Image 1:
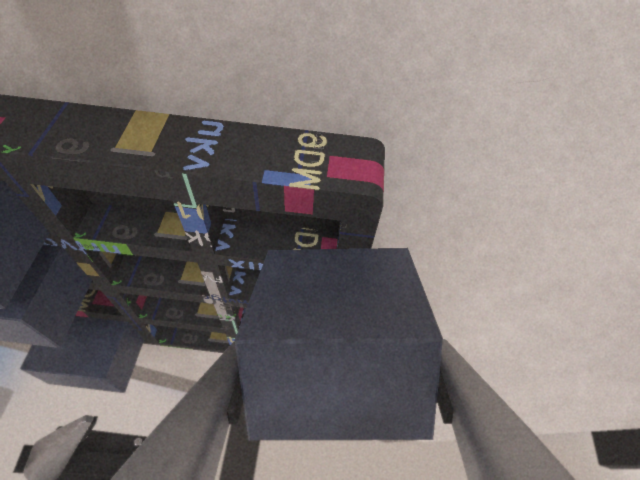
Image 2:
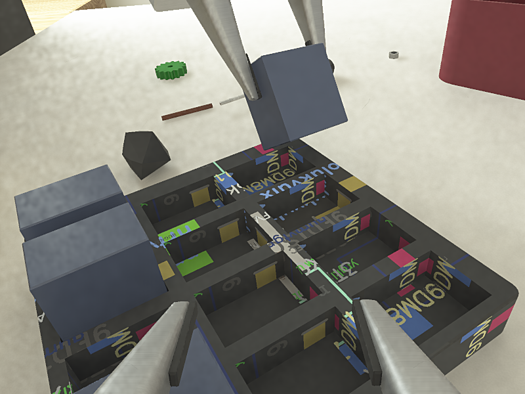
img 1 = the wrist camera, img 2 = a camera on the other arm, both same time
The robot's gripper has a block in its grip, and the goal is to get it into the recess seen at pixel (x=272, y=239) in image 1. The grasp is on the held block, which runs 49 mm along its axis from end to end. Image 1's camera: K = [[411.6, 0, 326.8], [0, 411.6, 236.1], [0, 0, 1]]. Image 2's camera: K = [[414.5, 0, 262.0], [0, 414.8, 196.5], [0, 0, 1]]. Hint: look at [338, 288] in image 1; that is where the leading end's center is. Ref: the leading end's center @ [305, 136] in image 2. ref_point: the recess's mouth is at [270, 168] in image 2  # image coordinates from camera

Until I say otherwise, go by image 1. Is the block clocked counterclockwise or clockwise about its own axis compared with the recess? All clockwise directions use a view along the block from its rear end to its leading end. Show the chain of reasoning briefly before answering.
Across its leading end, its midline runs from [274, 289] to [403, 287]
Matched to the recess, that would run from [274, 281] to [402, 294]
So it's rolled about 7° counterclockwise
=> counterclockwise
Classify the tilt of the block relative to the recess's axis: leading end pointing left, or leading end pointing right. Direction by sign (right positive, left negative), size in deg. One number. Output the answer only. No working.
0
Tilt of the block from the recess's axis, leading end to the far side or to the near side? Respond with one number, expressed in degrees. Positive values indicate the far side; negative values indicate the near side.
33
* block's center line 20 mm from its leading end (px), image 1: [338, 322]
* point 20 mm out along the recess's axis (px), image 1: [261, 289]
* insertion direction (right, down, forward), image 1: [0.10, -0.82, 0.56]
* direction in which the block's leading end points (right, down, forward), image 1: [0.02, -0.38, 0.92]
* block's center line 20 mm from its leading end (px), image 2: [295, 104]
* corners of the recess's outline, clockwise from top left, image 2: [225, 170], [287, 146], [316, 166], [249, 195]
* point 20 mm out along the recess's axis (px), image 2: [267, 140]
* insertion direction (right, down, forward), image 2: [0.09, 0.79, 0.61]
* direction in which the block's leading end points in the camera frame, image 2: [0.33, 0.94, 0.10]
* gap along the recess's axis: 14.8 mm
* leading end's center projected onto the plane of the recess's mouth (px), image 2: [306, 156]
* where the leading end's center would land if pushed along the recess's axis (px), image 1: [342, 251]
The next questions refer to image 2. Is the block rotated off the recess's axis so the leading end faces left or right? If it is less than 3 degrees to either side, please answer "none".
right
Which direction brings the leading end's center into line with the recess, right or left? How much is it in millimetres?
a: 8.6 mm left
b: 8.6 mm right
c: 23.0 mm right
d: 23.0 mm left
d
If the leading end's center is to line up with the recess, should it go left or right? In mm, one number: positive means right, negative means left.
-23.0
